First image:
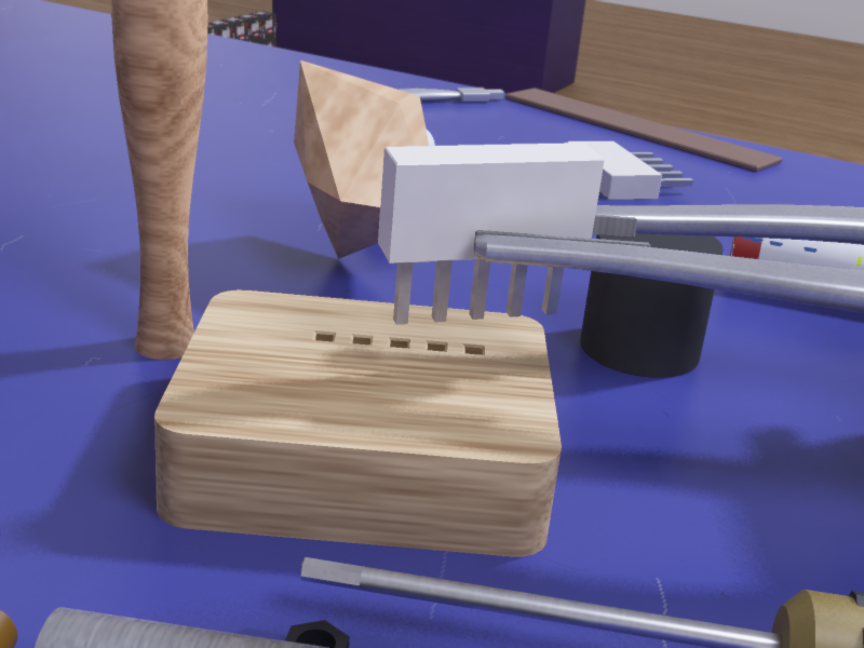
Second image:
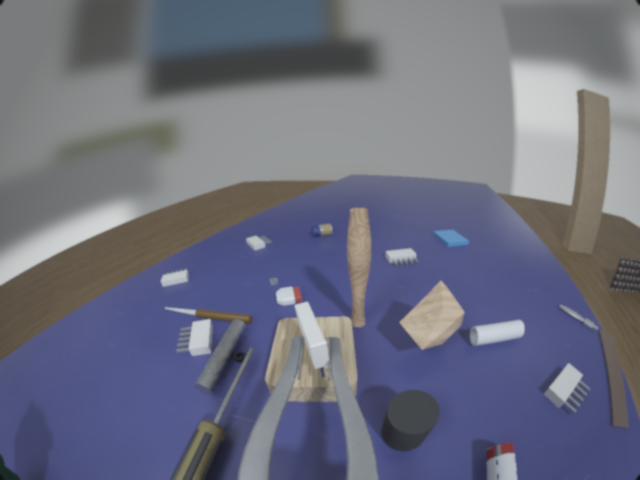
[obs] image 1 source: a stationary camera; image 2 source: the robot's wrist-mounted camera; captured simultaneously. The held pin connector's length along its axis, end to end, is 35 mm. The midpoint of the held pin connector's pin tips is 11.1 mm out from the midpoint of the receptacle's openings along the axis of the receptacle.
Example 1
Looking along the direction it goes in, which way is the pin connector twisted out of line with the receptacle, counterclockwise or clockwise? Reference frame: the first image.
It's twisted 18° counterclockwise out of line.
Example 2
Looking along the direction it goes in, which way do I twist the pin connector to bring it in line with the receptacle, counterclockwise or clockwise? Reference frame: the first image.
Twist it 18° clockwise.
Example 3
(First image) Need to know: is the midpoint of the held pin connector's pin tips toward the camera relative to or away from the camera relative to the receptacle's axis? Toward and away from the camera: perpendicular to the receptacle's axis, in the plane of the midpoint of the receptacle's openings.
toward
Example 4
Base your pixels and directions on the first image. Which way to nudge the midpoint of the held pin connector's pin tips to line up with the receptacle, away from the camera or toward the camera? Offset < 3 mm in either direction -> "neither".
away
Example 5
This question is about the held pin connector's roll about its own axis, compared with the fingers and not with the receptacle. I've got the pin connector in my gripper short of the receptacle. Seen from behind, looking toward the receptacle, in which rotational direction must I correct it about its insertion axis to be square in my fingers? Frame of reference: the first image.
Clockwise
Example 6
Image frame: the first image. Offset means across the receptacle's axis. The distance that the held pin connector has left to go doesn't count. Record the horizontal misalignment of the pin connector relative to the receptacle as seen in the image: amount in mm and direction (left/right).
15.5 mm right
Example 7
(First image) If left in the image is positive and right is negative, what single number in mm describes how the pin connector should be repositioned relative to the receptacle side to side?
+15.5 mm
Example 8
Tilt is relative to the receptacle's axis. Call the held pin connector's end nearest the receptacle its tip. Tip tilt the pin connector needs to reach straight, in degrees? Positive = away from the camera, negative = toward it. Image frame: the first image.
-3°
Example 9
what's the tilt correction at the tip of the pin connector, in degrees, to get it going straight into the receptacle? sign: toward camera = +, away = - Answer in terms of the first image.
+3°
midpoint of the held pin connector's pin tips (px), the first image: (476, 316)
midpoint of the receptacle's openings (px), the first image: (399, 342)
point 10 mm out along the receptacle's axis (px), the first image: (402, 300)
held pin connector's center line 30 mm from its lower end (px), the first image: (492, 178)
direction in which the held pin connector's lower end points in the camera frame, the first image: [-0.08, 0.87, 0.48]
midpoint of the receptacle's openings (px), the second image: (328, 352)
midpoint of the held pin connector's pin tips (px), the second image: (316, 358)
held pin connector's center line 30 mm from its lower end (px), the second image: (309, 328)
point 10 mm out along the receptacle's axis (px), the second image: (327, 344)
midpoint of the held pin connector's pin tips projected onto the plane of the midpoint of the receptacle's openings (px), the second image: (317, 368)
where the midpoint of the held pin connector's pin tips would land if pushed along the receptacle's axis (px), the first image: (470, 365)
